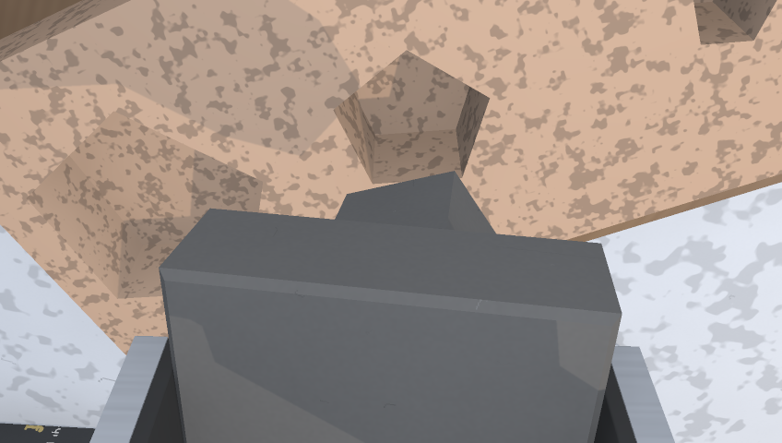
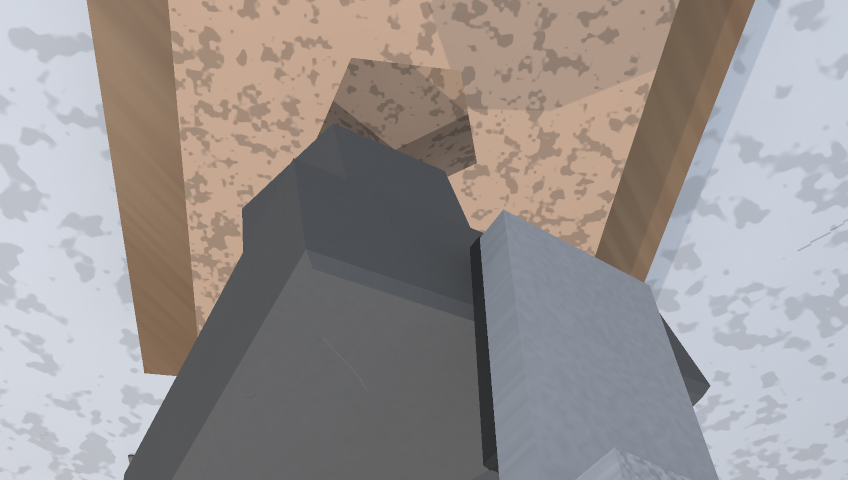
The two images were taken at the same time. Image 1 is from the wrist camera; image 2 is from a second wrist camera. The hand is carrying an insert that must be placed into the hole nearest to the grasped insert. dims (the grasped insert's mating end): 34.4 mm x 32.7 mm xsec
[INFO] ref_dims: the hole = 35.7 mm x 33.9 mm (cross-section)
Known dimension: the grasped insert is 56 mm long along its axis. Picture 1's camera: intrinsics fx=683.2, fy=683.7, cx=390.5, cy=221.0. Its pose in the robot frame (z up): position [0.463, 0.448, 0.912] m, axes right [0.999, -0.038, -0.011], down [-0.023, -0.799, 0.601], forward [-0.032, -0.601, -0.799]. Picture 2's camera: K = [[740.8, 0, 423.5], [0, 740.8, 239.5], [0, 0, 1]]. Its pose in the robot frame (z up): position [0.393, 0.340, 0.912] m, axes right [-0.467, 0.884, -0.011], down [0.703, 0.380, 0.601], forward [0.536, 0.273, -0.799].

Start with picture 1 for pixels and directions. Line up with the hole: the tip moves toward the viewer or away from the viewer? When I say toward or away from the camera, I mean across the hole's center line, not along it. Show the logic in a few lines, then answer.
Picture 1: tip at [419, 249], hole at [412, 126]
Picture 2: tip at [349, 216], hole at [398, 130]
Let g be the gap along the axis, d the offset away from picture 1's camera, and s the offset to the right in picture 1
s ≈ 0.6 mm
In picture 1 it looks 24.0 mm out along the axis: 0.49 g + 0.87 d = 24.0
In picture 2 it looks 15.3 mm out along the axis: 0.48 g - 0.33 d + 0.81 s = 15.3
Solving: g = 35.9 mm, d = 7.4 mm
Answer: toward
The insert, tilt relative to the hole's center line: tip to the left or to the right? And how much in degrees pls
right, 7°
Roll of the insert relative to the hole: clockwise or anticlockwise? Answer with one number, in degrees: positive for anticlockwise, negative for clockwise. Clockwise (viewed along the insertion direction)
-24
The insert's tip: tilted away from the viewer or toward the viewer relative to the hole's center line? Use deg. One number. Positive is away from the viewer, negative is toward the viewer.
+11
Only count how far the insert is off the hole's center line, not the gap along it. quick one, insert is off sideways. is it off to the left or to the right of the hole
to the right
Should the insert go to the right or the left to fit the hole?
It should go to the left.
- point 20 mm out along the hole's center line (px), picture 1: [414, 173]
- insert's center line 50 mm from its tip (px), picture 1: [383, 431]
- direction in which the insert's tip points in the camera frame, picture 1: [0.13, -0.44, 0.89]
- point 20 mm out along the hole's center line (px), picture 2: [394, 181]
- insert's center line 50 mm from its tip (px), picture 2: [403, 448]
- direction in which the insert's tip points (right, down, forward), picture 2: [-0.21, -0.58, 0.79]
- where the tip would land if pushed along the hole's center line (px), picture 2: [365, 118]
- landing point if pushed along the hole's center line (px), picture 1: [416, 154]
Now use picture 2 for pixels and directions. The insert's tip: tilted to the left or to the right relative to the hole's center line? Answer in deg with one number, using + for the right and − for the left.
-12
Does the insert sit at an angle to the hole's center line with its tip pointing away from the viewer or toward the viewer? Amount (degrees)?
away, 3°
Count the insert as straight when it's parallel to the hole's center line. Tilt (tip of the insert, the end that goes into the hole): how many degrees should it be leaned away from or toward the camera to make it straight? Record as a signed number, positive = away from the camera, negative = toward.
-3°
